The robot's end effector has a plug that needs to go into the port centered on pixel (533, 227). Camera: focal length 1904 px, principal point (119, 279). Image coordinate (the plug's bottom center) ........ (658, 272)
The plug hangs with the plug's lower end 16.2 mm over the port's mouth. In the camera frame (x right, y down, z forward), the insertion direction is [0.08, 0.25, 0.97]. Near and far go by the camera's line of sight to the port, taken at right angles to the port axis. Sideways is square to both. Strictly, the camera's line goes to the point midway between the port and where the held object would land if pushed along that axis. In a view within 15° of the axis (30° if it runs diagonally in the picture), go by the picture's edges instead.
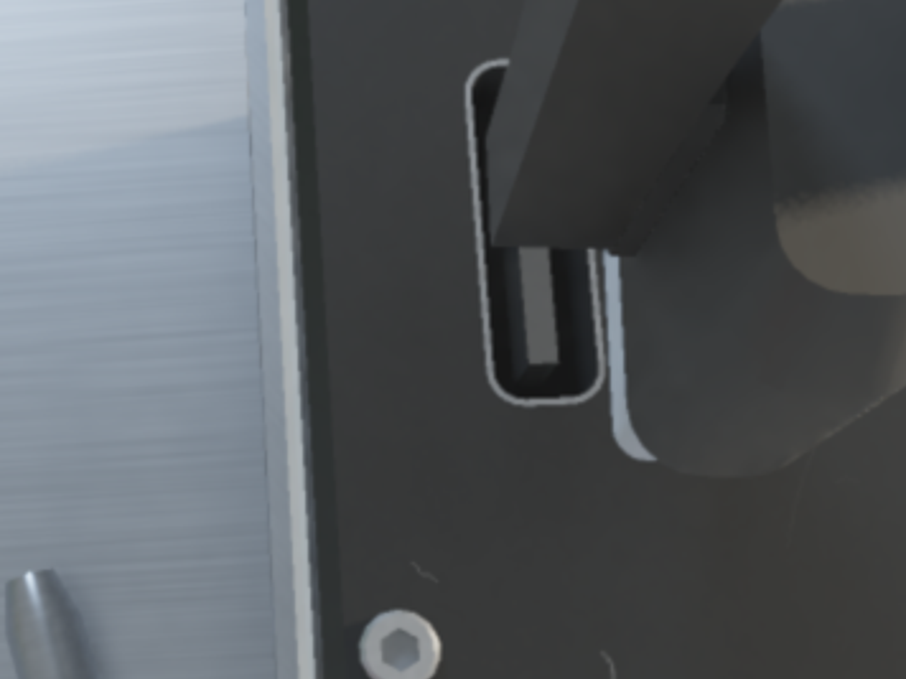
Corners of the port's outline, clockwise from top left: (468, 67), (570, 61), (602, 396), (494, 401)
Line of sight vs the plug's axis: 24.5°
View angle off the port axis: 17.8°
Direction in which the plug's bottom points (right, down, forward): [-0.01, 0.32, 0.95]
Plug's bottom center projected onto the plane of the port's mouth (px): (615, 326)
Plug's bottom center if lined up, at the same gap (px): (565, 162)
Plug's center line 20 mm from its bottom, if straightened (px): (727, 182)
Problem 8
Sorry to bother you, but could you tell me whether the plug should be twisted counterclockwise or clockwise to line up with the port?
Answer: Counterclockwise
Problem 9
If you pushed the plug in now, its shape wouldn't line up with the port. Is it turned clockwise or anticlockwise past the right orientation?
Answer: It's turned clockwise past it.
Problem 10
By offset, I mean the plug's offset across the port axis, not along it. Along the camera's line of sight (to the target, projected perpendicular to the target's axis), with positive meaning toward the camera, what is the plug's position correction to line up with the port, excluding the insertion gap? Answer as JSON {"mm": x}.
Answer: {"mm": -3.5}
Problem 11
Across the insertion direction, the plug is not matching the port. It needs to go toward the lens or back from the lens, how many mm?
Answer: Back from the lens, 3.5 mm.
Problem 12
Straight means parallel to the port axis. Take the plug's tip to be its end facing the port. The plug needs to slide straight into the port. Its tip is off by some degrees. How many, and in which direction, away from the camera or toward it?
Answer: 5.8 degrees, toward the camera.
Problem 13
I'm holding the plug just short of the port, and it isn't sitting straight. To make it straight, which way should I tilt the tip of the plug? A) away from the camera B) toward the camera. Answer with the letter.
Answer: A
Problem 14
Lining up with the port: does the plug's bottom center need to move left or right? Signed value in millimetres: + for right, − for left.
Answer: -9.1
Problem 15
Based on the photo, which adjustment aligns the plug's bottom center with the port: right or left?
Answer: Left
